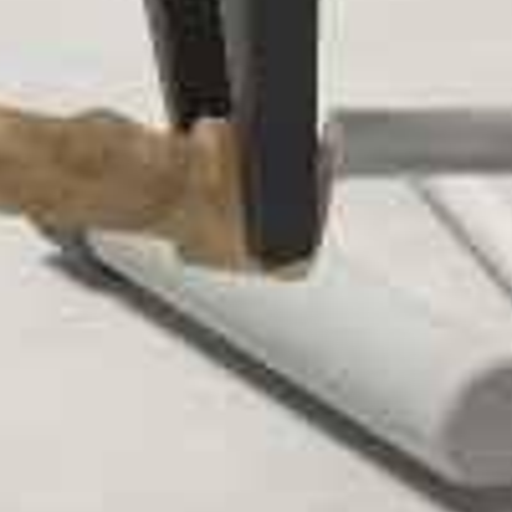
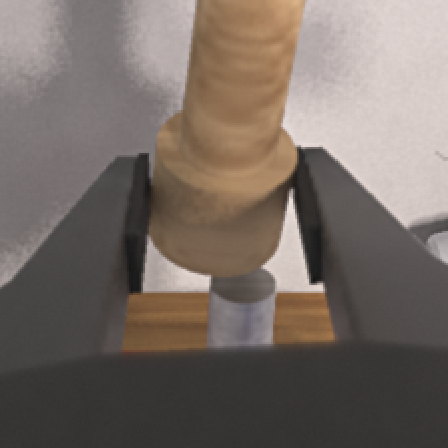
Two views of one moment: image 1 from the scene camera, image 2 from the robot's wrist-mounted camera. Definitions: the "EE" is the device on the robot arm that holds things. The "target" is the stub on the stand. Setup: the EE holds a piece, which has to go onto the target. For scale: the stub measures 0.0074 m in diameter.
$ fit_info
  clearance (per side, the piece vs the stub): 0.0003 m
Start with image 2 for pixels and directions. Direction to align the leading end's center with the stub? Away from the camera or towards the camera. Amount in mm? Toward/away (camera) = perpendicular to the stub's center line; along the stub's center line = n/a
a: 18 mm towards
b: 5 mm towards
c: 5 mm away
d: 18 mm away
b

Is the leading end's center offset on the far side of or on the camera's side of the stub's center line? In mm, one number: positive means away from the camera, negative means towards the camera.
5

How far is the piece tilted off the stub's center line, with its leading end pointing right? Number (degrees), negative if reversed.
-4.9

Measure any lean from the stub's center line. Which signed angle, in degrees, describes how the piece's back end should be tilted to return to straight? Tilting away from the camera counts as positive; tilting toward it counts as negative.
+8.9°

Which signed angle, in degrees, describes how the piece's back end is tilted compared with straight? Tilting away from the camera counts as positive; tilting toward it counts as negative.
-8.9°

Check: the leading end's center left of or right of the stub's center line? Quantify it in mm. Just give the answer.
Left, 4 mm
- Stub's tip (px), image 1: (332, 144)
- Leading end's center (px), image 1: (308, 208)
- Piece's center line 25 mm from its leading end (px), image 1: (72, 171)
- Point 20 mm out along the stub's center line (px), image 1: (144, 149)
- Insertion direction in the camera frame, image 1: [0.94, 0.01, 0.35]
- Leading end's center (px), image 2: (214, 229)
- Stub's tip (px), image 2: (243, 283)
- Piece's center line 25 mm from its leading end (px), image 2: (243, 48)
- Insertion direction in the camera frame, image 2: [-0.06, 0.90, 0.43]
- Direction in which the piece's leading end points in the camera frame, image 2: [-0.14, 0.82, 0.56]
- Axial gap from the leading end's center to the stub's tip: 3 mm
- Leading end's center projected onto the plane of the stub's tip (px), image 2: (212, 252)
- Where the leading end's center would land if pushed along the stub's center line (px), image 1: (337, 207)
